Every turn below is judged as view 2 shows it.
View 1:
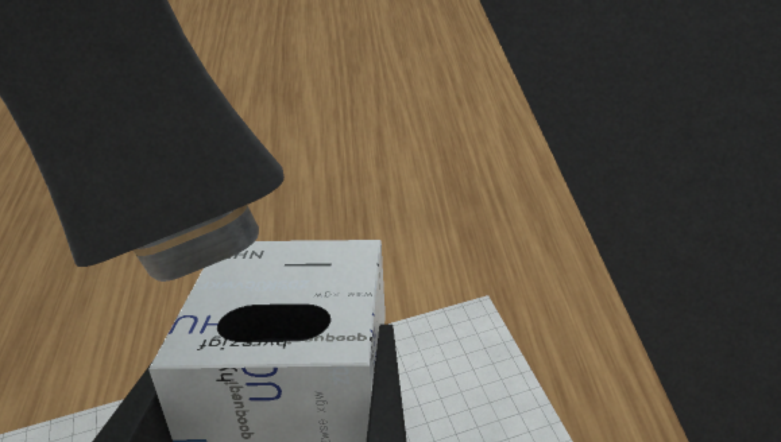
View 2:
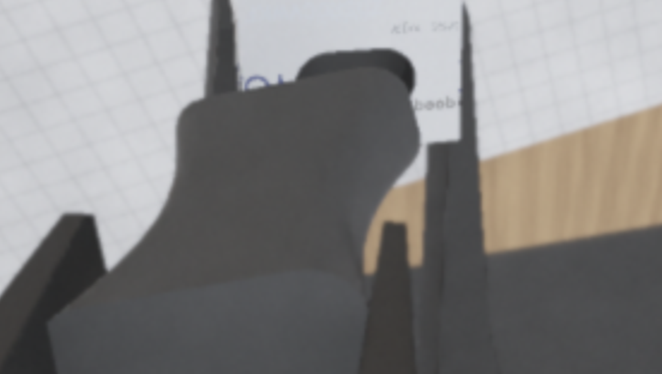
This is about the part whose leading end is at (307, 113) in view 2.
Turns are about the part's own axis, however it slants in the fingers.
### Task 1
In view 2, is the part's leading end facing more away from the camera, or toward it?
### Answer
Away
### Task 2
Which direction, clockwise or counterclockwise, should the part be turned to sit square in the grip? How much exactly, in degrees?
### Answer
Clockwise, 13°
